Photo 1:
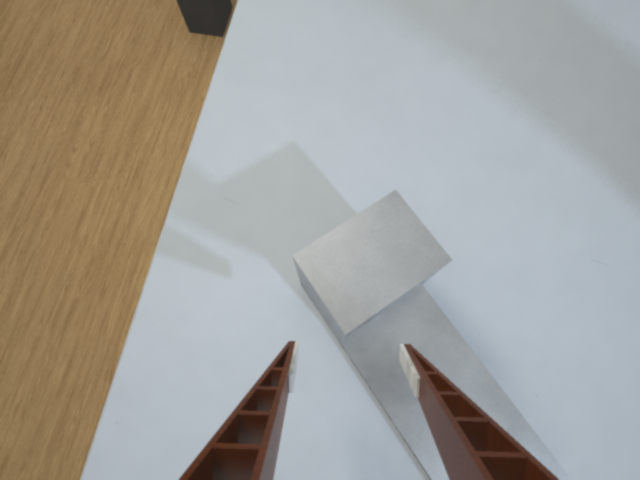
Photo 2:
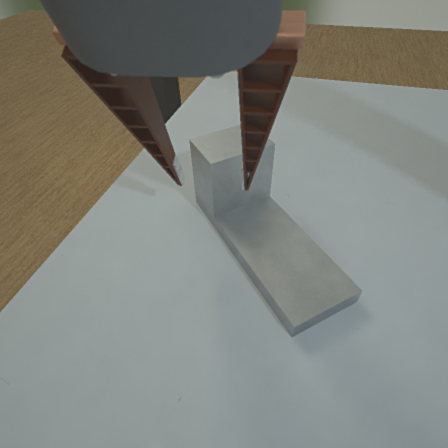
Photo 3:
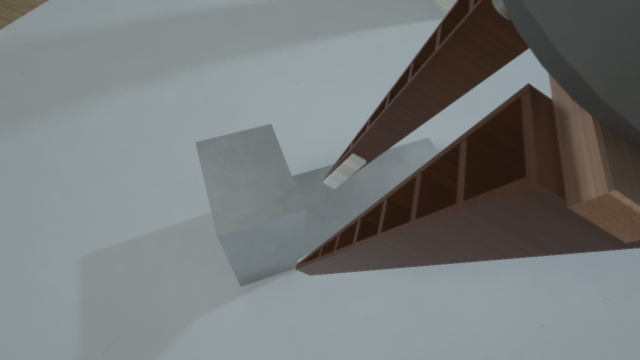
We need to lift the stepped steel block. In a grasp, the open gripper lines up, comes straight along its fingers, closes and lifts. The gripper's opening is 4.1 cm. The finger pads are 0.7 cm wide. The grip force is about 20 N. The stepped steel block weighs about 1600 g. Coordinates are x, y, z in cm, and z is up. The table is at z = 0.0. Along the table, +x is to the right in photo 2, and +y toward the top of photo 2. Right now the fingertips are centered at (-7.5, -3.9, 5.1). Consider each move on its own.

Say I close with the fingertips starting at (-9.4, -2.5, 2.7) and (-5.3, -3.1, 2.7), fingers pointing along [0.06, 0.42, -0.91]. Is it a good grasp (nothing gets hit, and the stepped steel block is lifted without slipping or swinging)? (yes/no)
no

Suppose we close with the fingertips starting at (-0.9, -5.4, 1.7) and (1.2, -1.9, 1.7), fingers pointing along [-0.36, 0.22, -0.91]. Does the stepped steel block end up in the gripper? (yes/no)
no

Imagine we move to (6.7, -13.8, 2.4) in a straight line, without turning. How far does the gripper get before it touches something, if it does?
All the way
